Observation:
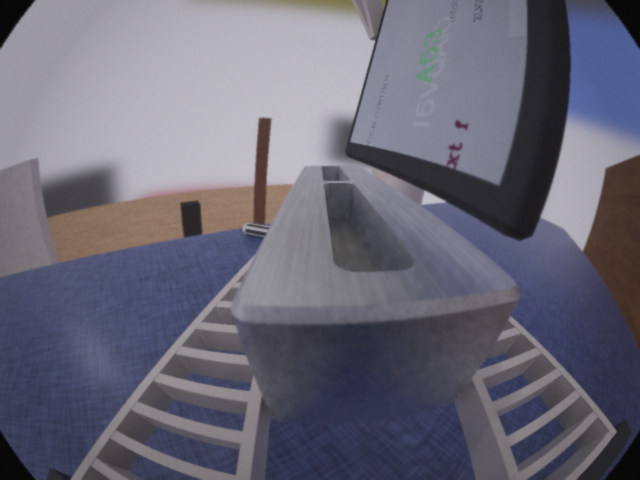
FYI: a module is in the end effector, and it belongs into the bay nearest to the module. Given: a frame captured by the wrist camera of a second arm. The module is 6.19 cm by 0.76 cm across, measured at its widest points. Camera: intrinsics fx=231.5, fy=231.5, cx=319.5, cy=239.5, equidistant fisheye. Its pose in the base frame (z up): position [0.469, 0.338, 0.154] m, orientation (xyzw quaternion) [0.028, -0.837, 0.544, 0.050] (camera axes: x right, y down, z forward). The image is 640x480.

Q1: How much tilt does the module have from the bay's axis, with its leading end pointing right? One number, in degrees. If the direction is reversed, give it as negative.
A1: -14

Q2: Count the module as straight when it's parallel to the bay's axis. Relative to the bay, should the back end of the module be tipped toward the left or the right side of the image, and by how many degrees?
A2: Toward the left side, 14 degrees

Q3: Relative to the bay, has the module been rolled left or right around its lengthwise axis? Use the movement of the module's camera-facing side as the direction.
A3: Right

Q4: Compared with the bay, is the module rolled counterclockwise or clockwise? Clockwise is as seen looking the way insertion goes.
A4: Counterclockwise

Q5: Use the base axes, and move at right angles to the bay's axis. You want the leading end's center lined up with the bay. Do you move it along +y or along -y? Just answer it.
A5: -y

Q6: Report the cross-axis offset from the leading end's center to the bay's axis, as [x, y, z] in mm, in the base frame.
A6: [9.6, -10.1, -1.3]

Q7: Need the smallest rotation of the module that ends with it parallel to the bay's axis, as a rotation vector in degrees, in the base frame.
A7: [1, 15, 0]

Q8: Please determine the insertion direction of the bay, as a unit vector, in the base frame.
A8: [-0.13, 0.00, -0.99]

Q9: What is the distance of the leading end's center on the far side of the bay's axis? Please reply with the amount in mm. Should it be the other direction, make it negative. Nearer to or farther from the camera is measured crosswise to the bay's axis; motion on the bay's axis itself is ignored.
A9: -8

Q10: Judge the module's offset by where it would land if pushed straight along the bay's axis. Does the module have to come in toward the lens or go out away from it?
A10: out
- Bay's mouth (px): (349, 204)
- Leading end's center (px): (399, 177)
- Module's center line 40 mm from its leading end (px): (439, 24)
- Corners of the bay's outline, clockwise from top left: (323, 183), (353, 183), (421, 269), (334, 272)
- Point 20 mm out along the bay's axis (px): (350, 127)
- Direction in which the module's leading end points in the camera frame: [-0.24, 0.88, 0.40]
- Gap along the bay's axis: 9 mm
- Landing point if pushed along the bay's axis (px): (396, 216)
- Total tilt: 15°
